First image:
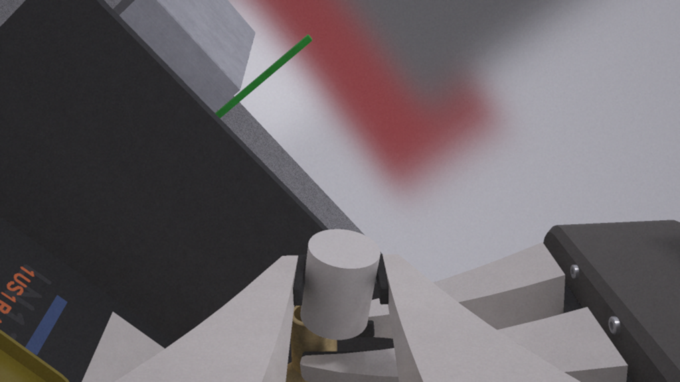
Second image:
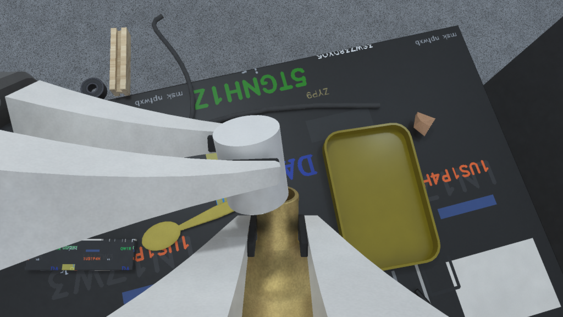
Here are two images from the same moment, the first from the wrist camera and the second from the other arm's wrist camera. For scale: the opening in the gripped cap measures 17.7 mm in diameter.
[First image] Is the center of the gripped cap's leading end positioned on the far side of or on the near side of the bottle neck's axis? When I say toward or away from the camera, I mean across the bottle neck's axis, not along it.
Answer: Near side
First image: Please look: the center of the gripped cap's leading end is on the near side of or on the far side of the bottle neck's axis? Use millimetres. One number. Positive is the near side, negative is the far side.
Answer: +8.1
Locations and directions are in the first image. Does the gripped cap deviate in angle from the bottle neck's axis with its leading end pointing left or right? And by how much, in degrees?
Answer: Left, 8 degrees
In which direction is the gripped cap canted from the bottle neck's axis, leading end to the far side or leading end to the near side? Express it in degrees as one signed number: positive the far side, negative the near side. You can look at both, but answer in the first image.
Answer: +8
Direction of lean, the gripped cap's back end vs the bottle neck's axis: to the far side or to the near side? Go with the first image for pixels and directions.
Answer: Near side
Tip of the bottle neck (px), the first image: [313, 312]
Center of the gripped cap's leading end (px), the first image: [333, 316]
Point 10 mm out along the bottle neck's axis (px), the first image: [312, 286]
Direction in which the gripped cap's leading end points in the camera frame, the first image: [-0.12, 0.89, 0.43]
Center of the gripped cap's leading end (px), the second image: [257, 196]
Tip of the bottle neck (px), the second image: [277, 193]
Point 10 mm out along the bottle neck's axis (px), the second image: [277, 169]
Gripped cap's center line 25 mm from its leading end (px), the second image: [247, 134]
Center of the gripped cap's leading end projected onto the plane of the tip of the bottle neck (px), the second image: [258, 203]
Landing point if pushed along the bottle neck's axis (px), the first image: [334, 325]
